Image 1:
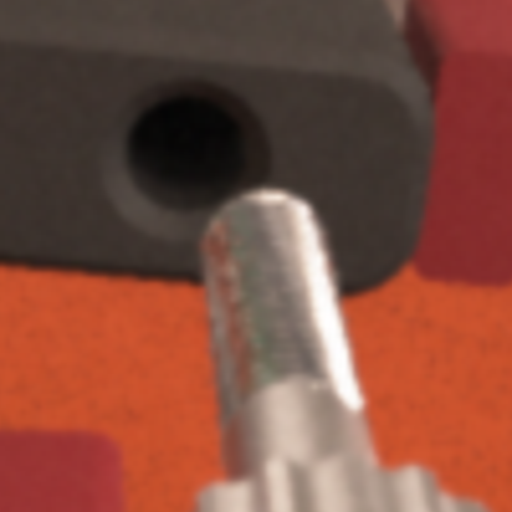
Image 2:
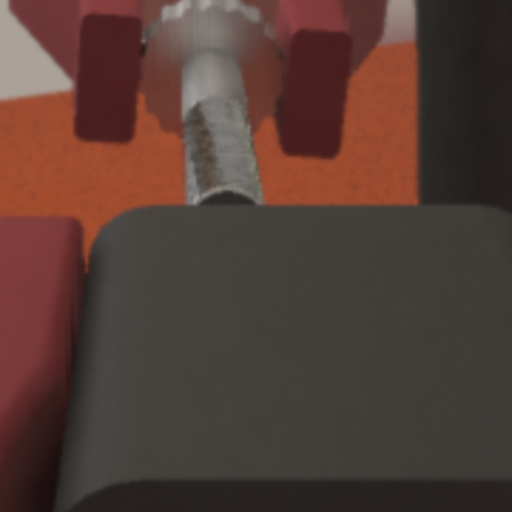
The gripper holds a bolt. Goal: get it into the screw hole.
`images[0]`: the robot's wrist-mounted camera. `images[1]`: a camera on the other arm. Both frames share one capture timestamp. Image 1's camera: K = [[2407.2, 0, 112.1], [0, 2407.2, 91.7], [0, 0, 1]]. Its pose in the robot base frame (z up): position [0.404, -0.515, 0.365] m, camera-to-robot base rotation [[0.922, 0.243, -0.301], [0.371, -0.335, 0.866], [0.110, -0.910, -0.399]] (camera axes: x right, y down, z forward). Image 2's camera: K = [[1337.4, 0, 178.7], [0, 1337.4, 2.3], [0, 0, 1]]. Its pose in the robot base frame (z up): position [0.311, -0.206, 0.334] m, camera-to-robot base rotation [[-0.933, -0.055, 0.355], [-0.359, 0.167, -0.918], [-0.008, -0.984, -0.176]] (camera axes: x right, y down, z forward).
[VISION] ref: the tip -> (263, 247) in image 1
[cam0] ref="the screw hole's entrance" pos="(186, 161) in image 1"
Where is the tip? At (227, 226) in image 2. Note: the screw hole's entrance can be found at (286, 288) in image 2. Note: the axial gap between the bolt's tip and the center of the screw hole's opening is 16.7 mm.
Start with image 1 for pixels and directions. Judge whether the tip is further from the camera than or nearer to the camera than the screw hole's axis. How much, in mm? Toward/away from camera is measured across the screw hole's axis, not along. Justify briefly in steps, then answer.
Image 1: tip at (263, 247), screw hole at (186, 161)
Image 2: tip at (227, 226), screw hole at (286, 288)
Let g be the gap along the axis, d the offset away from image 1's camera, and s the offset to the right in image 1
s ≈ 5.3 mm
In image 1 it looks 7.4 mm out along the axis: 0.3 g + 0.95 d - 0.04 s = 7.4
In image 2 it looks 8.1 mm out along the axis: 0.5 g - 0.79 d + 0.34 s = 8.1
Solving: g = 16.8 mm, d = 2.7 mm
So: 2.7 mm further
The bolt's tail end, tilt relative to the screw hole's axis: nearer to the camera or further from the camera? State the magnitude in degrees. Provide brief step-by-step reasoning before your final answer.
If it were straight, the bolt would be seen about 20° from end-on
It's seen about 23° from end-on
Its tail end leans 23 - 20 = 3° further from the camera, so its tip points nearer to the camera
So: 3° further
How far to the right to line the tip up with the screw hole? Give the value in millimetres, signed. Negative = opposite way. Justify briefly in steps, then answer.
Tip at (263, 247), screw hole at (186, 161)
Gap along the axis ≈ 16.7 mm
Pushed straight in, it lands at (251, 181)
Its miss has a component of 62.2 px to the right
Scale that way ≈ 11.73 px/mm
Offset = 62.2 / 11.73 = 5.3 mm
So: -5.3
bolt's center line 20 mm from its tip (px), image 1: (281, 356)
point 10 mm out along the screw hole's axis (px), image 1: (189, 198)
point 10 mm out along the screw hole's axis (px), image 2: (279, 243)
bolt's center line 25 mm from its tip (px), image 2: (219, 150)
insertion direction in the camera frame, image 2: [0.00, 0.31, -0.95]
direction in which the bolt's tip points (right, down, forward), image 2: [0.01, 0.26, -0.97]
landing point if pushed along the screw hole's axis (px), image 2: (232, 298)
